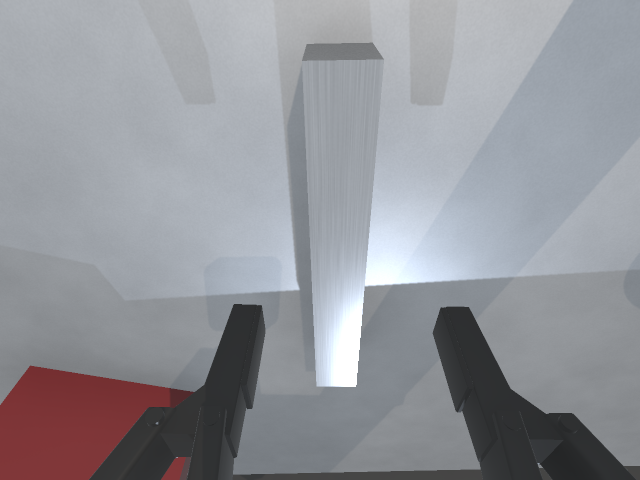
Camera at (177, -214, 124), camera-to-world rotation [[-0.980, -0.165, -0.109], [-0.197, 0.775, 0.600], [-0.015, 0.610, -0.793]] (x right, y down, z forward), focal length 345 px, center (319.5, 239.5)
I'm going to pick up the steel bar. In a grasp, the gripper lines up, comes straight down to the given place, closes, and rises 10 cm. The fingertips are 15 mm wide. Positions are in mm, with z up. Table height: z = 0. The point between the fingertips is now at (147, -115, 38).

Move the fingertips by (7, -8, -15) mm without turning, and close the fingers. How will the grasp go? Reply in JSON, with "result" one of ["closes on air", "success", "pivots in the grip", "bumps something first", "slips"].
{"result": "success"}
